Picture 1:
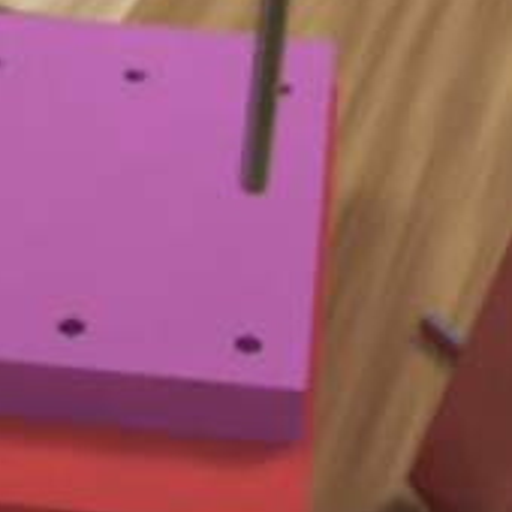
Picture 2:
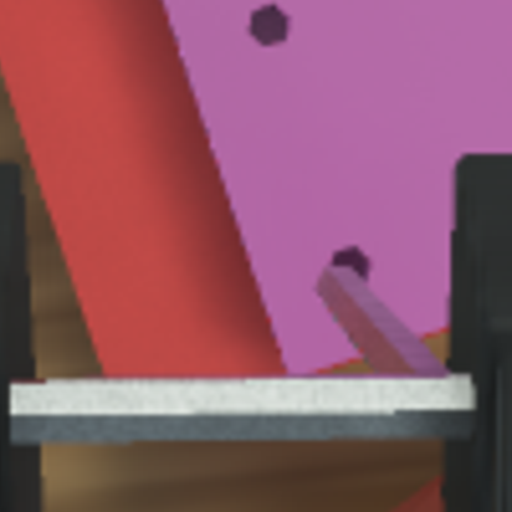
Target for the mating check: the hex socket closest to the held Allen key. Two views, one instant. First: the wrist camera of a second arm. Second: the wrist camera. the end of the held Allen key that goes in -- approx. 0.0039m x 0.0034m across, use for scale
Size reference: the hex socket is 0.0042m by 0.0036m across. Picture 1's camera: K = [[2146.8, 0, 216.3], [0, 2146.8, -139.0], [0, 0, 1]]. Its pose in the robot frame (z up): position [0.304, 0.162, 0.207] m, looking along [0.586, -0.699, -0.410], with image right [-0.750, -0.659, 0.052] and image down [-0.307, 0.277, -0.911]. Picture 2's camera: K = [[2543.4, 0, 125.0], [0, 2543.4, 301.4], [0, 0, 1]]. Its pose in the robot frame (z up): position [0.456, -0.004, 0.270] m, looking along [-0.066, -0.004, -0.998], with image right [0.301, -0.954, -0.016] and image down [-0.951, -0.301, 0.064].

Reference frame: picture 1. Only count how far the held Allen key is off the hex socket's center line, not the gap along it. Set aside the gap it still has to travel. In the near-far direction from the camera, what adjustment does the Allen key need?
Move it farther from the camera.
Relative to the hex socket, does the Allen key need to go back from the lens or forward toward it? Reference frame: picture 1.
Back from the lens, 2.9 mm.
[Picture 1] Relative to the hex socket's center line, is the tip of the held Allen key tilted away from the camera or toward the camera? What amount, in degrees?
0°
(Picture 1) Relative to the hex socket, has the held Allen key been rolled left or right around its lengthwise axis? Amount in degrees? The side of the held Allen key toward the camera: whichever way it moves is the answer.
Hard to tell from this view: probably between 22° left and 7° right. A closer look or another angle would help.
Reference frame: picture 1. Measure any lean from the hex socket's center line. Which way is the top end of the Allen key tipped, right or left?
It's tipped right.
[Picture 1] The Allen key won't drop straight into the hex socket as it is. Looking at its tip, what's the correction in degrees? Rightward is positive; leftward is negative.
+2°
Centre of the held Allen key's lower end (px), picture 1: (252, 188)
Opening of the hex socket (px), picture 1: (248, 343)
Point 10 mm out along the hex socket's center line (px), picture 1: (252, 282)
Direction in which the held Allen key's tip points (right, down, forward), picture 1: [-0.09, 0.91, 0.41]
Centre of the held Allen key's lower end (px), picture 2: (337, 286)
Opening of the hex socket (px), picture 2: (349, 267)
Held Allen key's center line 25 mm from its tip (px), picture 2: (364, 319)
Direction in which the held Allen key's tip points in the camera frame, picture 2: [0.00, -0.10, 0.99]
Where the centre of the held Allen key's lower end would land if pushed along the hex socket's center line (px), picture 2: (318, 270)
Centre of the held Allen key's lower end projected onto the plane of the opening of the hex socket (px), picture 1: (241, 356)
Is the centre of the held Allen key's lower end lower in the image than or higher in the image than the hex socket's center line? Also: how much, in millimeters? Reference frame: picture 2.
0.2 mm lower
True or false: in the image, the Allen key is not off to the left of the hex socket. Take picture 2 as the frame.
False
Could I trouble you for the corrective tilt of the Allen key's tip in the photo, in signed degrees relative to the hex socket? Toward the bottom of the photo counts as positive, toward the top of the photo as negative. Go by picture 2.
+2°
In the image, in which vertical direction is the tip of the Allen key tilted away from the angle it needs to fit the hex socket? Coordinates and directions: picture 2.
Up
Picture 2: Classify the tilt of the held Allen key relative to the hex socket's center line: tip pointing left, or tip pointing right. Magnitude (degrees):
1° left
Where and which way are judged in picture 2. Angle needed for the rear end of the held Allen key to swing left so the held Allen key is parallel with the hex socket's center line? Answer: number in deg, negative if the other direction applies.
1
